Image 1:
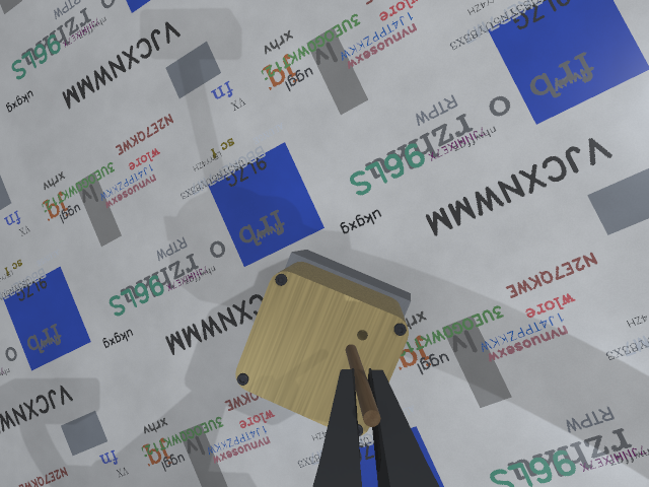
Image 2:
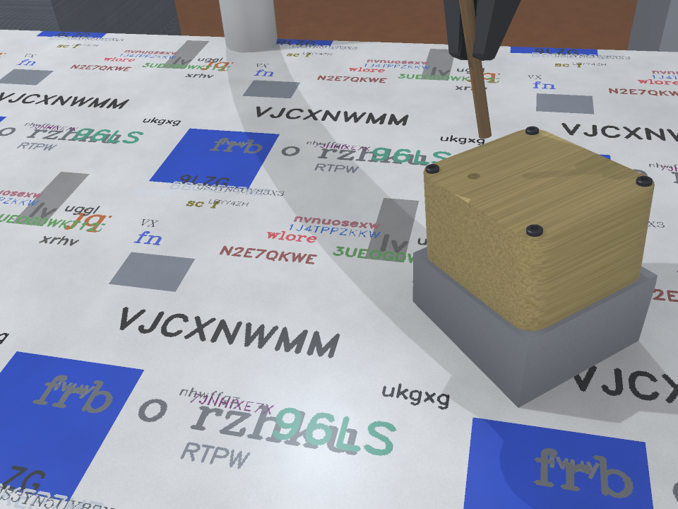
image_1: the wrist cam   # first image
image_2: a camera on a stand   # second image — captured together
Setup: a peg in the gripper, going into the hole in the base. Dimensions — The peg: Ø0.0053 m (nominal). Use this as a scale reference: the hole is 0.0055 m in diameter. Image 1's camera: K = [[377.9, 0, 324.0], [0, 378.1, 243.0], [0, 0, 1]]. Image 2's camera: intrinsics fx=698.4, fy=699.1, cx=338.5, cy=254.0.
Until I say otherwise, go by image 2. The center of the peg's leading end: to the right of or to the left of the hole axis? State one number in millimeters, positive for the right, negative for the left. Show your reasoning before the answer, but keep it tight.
Tip at (485, 136), hole at (473, 176)
Gap along the axis ≈ 19.6 mm
Pushed straight in, it lands at (485, 177)
Its miss has a component of 11.1 px to the right
Scale that way ≈ 2.34 px/mm
Offset = 11.1 / 2.34 = 4.7 mm
Answer: 4.7

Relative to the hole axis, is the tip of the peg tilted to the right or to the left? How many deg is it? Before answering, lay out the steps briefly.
Tip at (485, 136)
50 mm back along its center line: (468, 14)
If it were straight, that would be at (486, 14)
The difference has a component of 18.0 px to the left
At about 2.68 px/mm, that's 18.0 / 2.68 = 6.7 mm
Its back end leans asin(6.7 / 50) = 8° that way, so its tip points to the right
Answer: right, 8°

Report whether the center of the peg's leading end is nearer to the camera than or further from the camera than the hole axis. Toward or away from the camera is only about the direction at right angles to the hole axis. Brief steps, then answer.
Image 2: tip at (485, 136), hole at (473, 176)
Image 1: tip at (351, 349), hole at (362, 335)
Let g be the gap along the axis, d the offset away from image 2's camera, and s the offset to the right in image 2
s ≈ 4.7 mm
In image 2 it looks 16.5 mm out along the axis: 0.88 g + 0.48 d = 16.5
In image 1 it looks 7.1 mm out along the axis: 0.3 g + 0.8 d + 0.52 s = 7.1
Solving: g = 19.6 mm, d = -1.5 mm
Answer: nearer

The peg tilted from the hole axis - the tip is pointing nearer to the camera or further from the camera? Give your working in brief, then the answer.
If it were straight, the peg would be seen about 65° from end-on
It's seen about 69° from end-on
Its back end leans 69 - 65 = 4° further from the camera, so its tip points nearer to the camera
Answer: nearer

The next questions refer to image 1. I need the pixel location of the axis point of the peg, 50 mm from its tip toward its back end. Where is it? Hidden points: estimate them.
(366, 401)

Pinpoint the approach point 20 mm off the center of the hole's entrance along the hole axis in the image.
(361, 348)

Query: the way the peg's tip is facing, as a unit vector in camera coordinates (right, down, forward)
[-0.03, -0.06, 1.00]

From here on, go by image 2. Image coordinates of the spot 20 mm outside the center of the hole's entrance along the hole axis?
(473, 134)

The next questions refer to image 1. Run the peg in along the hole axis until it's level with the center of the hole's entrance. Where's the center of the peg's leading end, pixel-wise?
(352, 336)
